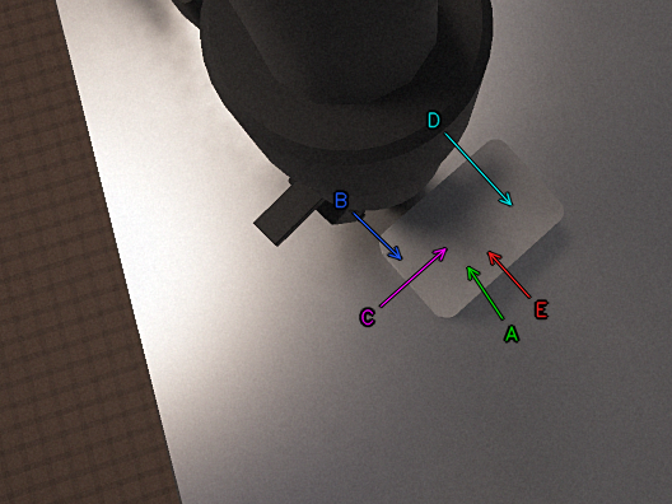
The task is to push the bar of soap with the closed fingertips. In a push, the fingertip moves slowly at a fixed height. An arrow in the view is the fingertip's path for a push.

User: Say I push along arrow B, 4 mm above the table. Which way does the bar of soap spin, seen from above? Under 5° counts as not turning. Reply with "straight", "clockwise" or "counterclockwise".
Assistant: counterclockwise
